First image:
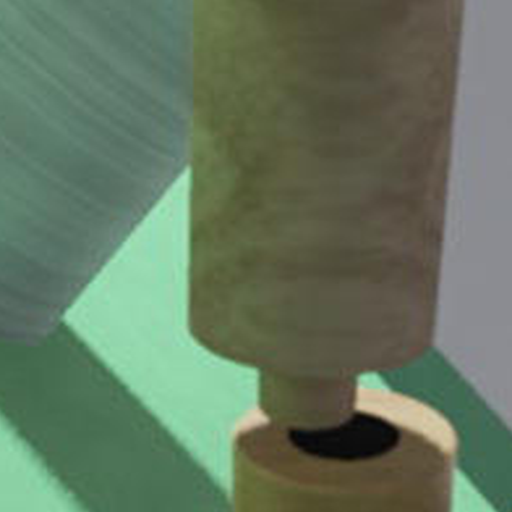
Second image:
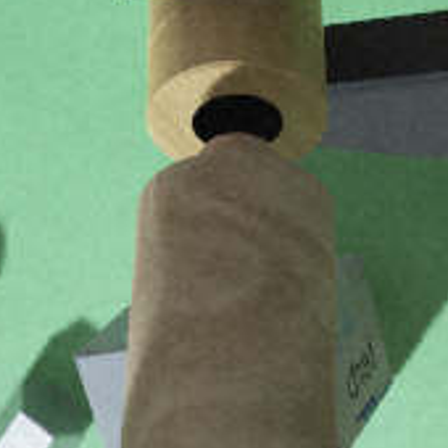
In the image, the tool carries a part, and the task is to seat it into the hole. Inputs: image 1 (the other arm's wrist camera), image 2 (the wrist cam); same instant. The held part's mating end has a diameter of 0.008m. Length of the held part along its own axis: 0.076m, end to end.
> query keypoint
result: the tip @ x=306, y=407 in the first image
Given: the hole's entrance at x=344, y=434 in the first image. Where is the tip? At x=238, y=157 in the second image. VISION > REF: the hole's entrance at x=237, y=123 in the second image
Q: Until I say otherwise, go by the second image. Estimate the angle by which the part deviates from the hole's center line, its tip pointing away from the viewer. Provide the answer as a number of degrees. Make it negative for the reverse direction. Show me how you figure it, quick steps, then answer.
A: If it were straight, the part would be seen about 52° from end-on
It's seen about 51° from end-on
Its rear end leans 52 - 51 = 1° toward the viewer, so its tip points away from the viewer
=> 1
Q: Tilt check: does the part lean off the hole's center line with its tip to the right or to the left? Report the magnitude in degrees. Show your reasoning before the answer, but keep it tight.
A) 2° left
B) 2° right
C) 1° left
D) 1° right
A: Tip at x=238, y=157
30 mm back along its center line: x=229, y=416
If it were straight, that would be at x=242, y=420
The difference has a component of 12.9 px to the left
At about 11.01 px/mm, that's 12.9 / 11.01 = 1.2 mm
Its rear end leans asin(1.2 / 30) = 2° that way, so its tip points to the right
=> B
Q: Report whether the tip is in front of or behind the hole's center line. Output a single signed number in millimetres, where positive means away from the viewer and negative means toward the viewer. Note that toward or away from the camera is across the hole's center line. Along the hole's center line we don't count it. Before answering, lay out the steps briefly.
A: The second image: tip at x=238, y=157, hole at x=237, y=123
The first image: tip at x=306, y=407, hole at x=344, y=434
Let g be the gap along the axis, d the offset away from the second image's camera, and s the offset to the right in the second image
s ≈ 0.0 mm
In the second image it looks 3.4 mm out along the axis: 0.78 g + 0.63 d = 3.4
In the first image it looks -3.1 mm across the axis (right is positive): -0.95 d - 0.32 s = -3.1
Solving: g = 1.7 mm, d = 3.3 mm
=> 3.3
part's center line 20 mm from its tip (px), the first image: x=319, y=164
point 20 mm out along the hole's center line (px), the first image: x=351, y=194
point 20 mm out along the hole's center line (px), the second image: x=240, y=292
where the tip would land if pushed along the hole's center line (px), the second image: x=237, y=143
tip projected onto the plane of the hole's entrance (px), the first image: x=306, y=427
